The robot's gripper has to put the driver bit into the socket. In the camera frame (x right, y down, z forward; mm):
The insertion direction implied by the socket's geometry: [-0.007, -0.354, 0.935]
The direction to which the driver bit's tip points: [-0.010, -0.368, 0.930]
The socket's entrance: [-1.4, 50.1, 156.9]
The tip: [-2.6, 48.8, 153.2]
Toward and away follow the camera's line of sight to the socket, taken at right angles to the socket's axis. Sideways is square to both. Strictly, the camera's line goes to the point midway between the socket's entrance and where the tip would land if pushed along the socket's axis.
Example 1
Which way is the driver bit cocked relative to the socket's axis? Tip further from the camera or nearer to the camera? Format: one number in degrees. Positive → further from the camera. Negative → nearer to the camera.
-1
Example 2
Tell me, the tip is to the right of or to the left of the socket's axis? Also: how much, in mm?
Left, 1.2 mm
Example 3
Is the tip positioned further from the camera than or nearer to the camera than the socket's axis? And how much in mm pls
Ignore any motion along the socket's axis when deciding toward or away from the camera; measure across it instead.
Nearer, 2.5 mm
